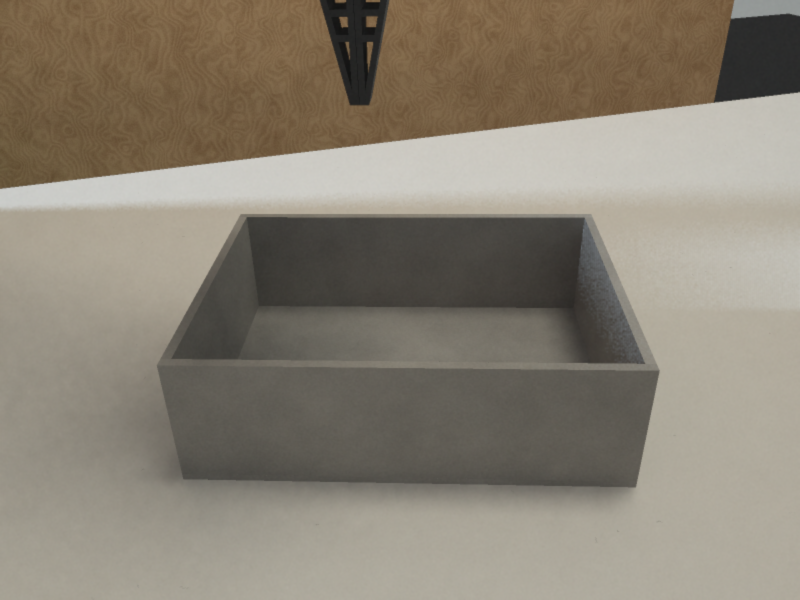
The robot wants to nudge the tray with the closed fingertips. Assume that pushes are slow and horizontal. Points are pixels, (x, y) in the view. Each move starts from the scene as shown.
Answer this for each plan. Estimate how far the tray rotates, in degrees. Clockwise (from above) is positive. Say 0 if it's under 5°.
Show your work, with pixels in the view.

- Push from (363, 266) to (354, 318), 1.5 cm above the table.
Center of mass: (410, 346)
Looking along the push, its line passes 2.9 cm right of the center of mass.
Pushing on the right turns it counterclockwise.
Answer: -9

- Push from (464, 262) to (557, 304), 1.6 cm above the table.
Center of mass: (410, 346)
Looking along the push, its line passes 8.3 cm left of the center of mass.
Pushing on the left turns it clockwise.
Answer: 17

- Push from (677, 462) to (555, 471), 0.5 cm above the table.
Center of mass: (410, 346)
Looking along the push, its line passes 7.0 cm left of the center of mass.
Pushing on the left turns it clockwise.
Answer: 15
